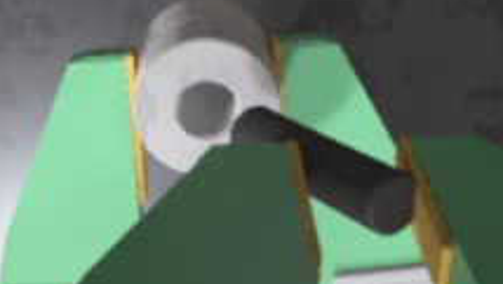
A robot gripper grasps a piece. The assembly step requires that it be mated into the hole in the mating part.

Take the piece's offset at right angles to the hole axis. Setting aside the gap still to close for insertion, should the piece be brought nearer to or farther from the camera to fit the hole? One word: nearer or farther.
nearer

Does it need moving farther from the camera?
No.

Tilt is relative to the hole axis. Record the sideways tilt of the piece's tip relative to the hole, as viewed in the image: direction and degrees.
Left, 27°

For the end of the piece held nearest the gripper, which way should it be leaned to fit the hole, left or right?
left

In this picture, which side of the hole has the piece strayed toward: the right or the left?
It has strayed toward the right.

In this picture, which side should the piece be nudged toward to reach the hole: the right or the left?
It should be nudged toward the left.
